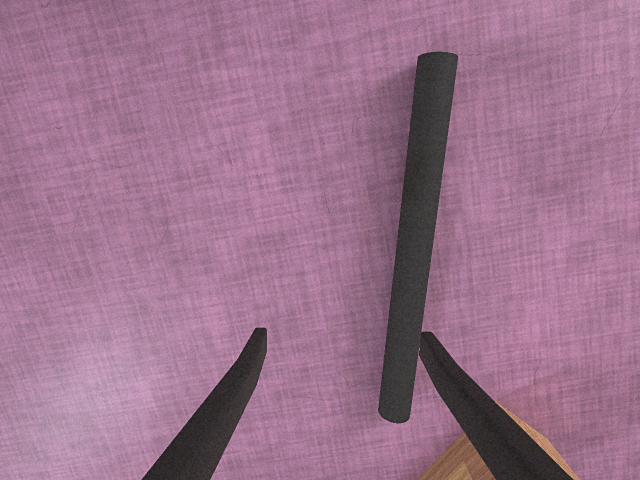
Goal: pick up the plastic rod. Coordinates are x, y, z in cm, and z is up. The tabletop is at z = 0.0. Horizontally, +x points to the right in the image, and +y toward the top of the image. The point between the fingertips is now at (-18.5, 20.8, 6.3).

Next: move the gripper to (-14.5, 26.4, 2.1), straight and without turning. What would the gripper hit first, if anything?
Nothing

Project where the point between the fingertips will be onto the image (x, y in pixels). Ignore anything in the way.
(420, 198)
